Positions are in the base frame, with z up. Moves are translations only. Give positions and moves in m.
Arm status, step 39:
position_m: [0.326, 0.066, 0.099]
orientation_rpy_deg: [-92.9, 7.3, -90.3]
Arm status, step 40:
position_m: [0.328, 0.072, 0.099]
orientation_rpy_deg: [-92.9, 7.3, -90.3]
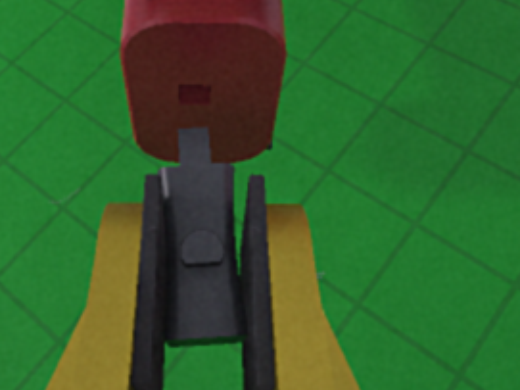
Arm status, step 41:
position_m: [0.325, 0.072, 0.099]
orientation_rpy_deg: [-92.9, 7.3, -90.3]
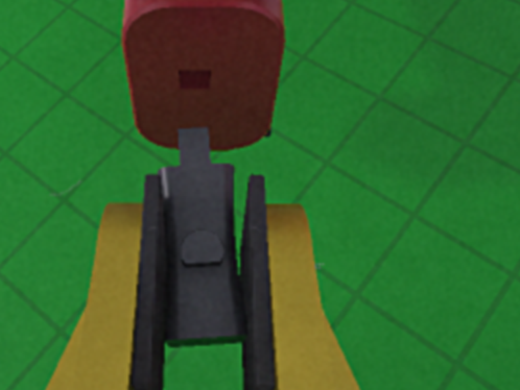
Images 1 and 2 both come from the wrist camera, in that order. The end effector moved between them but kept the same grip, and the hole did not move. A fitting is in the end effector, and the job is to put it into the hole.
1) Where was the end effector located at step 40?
[0.328, 0.072, 0.099]
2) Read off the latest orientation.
[-92.9, 7.3, -90.3]
